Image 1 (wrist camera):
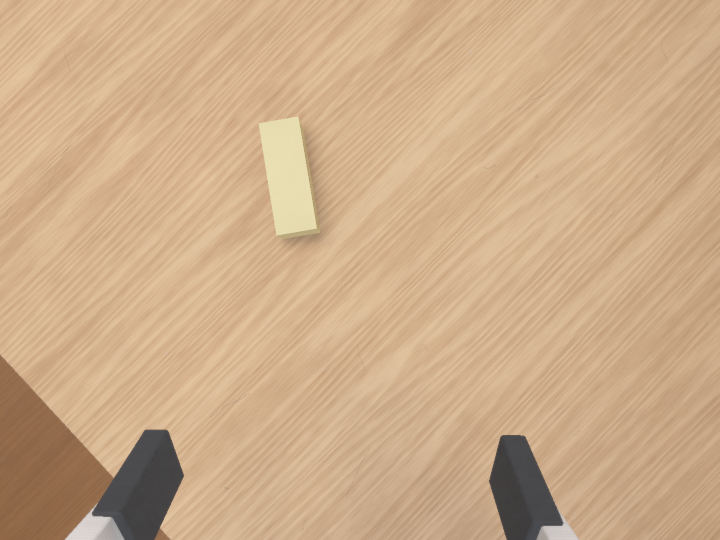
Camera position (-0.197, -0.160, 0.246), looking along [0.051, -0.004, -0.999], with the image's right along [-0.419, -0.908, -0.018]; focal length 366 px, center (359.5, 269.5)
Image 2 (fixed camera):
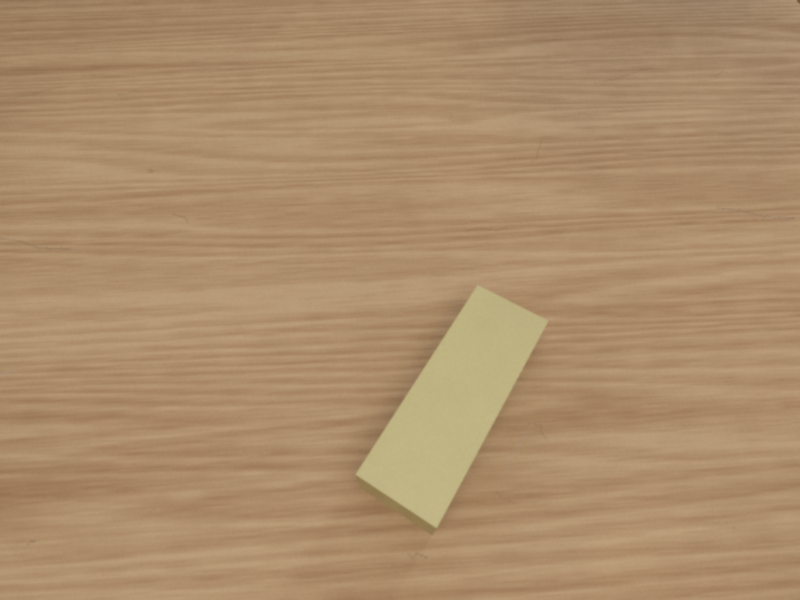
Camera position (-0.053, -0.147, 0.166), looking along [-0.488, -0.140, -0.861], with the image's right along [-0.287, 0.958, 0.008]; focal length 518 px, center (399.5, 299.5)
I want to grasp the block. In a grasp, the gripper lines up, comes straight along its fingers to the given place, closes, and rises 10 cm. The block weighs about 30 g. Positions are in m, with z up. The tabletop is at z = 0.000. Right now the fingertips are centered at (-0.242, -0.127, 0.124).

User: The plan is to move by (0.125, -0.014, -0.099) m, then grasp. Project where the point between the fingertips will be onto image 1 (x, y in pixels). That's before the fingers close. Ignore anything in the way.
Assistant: (284, 180)

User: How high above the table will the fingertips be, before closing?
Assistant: 0.025 m

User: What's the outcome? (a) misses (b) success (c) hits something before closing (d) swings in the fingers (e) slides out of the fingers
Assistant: a

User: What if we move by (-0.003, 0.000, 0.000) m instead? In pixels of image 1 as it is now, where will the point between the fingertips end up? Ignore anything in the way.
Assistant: (338, 464)

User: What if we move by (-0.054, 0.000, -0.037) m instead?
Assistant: (395, 536)

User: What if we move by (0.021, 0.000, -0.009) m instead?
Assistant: (311, 389)

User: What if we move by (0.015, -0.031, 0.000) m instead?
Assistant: (400, 374)

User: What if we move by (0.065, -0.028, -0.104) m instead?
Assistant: (346, 262)

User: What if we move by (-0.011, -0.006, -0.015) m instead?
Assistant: (364, 460)
